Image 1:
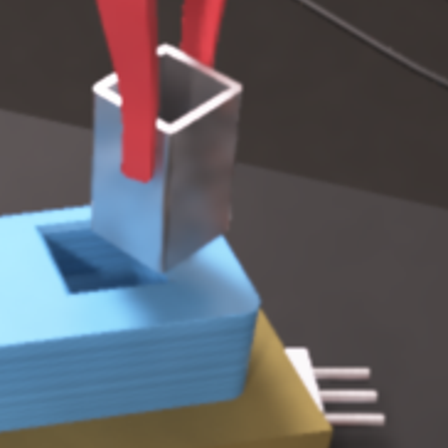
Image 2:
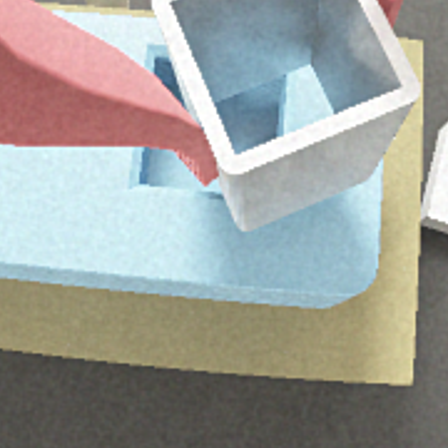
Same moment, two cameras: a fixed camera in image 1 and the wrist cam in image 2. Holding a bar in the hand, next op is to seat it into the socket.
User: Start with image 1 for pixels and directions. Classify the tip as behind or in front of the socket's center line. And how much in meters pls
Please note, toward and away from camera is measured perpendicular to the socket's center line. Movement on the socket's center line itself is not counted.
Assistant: In front, 0.0006 m
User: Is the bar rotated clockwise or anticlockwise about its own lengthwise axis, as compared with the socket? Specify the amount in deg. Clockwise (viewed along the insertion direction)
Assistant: Anticlockwise, 28°
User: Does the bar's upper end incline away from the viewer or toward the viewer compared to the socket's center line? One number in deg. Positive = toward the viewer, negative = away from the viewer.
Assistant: 4
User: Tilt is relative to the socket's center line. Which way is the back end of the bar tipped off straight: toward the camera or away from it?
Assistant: The back end is tipped toward the camera.
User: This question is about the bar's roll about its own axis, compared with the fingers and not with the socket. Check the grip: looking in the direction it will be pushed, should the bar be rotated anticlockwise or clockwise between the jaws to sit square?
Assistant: It should be rotated anticlockwise between the jaws.
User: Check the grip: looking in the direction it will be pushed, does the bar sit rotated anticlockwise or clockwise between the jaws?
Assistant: It sits rotated clockwise between the jaws.
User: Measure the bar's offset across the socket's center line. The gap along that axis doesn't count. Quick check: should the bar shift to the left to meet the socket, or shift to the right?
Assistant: It should shift to the left.
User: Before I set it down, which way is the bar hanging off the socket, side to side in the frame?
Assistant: Right
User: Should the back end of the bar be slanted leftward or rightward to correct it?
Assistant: It should be slanted rightward.
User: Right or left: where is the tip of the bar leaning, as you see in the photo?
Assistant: right
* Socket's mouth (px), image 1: (105, 253)
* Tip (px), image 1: (159, 228)
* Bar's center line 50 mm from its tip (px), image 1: (167, 91)
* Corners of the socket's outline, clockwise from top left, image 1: (41, 229), (137, 217), (170, 277), (71, 290)
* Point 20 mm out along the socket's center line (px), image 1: (111, 199)
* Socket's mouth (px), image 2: (215, 122)
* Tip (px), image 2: (279, 139)
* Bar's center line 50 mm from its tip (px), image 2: (283, 45)
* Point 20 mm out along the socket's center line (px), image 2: (217, 89)
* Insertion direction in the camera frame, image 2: [-0.09, 0.22, 0.97]
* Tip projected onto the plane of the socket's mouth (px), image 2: (274, 155)
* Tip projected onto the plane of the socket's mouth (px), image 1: (154, 260)
